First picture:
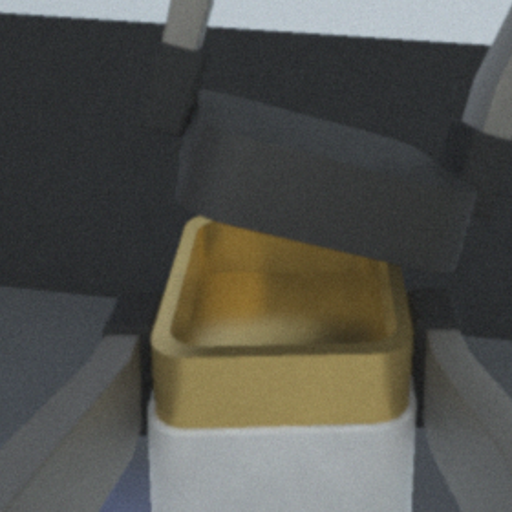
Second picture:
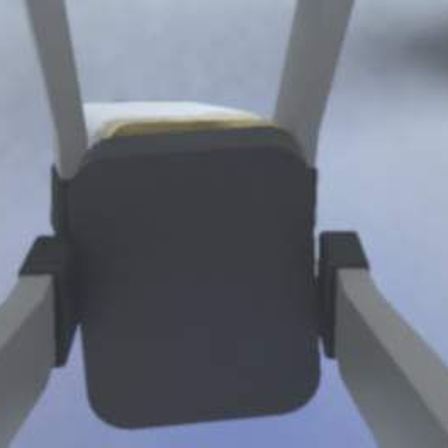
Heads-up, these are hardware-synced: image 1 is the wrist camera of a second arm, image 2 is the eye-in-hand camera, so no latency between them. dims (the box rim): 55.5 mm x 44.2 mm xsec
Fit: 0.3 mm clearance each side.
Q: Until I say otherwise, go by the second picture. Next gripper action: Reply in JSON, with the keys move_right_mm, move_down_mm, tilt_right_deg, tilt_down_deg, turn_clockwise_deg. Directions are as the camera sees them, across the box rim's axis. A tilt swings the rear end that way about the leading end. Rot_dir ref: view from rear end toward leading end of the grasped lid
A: {"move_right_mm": 3.1, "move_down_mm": -2.2, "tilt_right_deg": 16, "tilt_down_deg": -13, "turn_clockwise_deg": 6}

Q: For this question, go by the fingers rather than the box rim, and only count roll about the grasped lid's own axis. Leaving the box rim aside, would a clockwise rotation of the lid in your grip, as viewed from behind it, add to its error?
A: No
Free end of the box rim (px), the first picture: (287,273)
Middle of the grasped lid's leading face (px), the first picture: (304,206)
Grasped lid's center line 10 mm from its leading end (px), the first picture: (319,156)
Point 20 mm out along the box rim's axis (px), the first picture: (288,177)
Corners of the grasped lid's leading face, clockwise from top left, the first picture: (179,148), (391,201), (467,282), (174,213)
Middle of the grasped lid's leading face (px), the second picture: (200,260)
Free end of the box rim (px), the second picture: (198,238)
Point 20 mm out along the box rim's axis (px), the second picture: (222,255)
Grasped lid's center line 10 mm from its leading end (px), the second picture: (198,281)
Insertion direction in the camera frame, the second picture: [-0.37, 0.03, 0.93]
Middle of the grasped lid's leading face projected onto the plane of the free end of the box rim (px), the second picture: (186,248)
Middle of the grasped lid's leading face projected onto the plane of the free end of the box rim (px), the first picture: (303,268)

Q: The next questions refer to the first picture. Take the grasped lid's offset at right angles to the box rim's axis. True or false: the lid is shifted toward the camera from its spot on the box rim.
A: False

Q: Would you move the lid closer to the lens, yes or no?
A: Yes

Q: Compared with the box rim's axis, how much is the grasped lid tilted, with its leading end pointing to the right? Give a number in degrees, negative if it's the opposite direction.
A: -16
